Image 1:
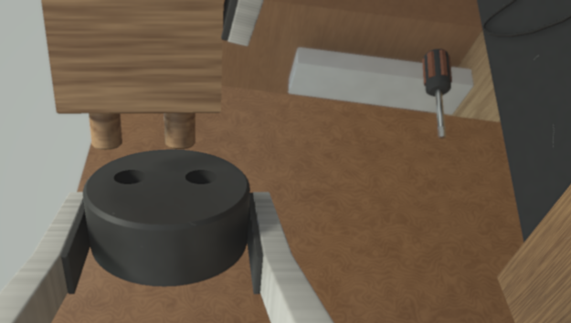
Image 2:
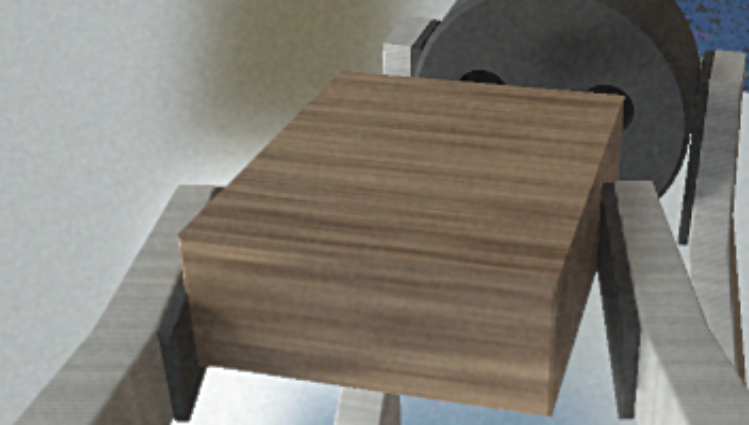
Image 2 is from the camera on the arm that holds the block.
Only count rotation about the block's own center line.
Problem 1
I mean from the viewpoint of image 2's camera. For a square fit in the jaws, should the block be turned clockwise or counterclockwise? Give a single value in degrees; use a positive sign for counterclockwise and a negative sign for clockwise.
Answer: 1

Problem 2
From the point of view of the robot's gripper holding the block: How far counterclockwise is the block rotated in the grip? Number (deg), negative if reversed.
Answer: -1
